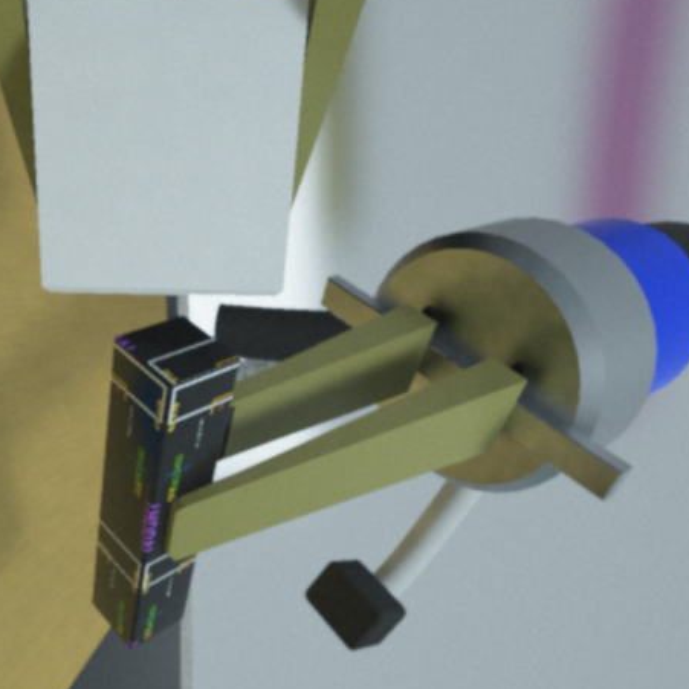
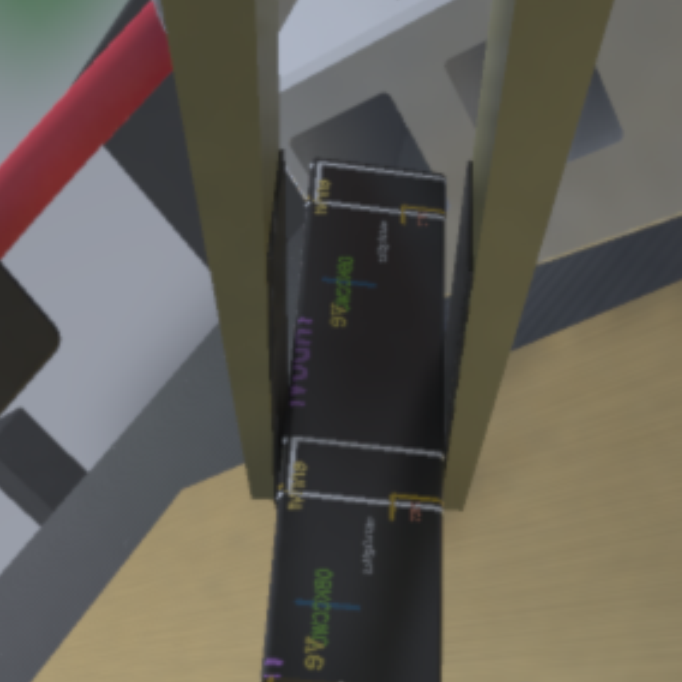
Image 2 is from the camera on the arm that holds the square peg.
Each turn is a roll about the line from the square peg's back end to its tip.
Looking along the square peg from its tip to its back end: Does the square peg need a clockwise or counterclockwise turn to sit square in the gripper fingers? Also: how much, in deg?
clockwise, 4°
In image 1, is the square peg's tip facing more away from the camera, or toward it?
toward
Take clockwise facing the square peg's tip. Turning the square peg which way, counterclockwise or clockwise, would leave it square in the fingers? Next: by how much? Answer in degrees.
clockwise, 4°
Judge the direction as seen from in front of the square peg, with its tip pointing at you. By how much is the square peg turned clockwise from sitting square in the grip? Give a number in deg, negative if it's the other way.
-4
